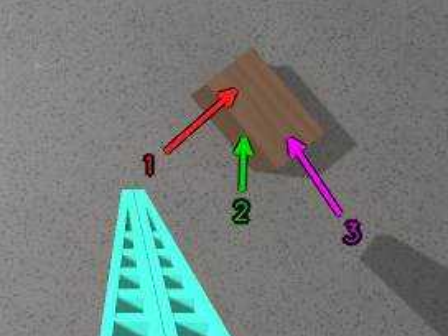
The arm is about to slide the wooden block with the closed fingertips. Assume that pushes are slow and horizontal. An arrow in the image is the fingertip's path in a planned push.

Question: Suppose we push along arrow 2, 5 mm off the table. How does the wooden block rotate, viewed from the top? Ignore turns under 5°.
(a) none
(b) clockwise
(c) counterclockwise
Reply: c
